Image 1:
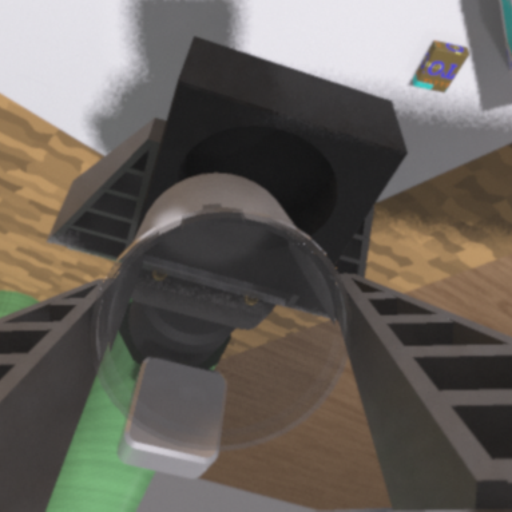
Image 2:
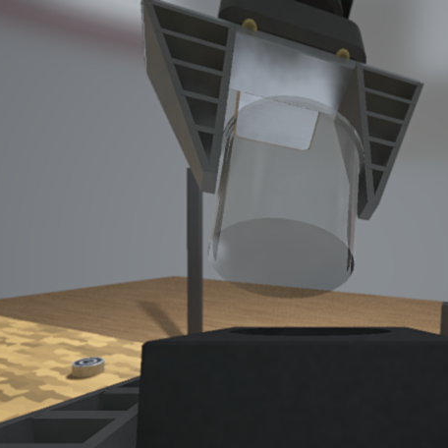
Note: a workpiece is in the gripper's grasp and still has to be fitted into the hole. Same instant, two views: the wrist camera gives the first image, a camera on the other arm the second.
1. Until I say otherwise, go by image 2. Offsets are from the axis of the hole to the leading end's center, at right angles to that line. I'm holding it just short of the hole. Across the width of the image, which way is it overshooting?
To the left.
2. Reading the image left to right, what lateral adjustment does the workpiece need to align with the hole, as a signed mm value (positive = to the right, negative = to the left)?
+7.7 mm
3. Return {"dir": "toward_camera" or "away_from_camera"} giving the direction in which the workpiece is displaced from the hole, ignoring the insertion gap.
{"dir": "toward_camera"}
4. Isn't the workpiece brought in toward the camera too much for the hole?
Yes
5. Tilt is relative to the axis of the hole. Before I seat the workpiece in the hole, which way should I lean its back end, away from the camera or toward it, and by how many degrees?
Toward the camera, by 26 degrees.
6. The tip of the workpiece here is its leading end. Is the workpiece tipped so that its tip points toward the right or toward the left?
Its tip points toward the left.
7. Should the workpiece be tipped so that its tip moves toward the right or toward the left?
Its tip should move toward the right.
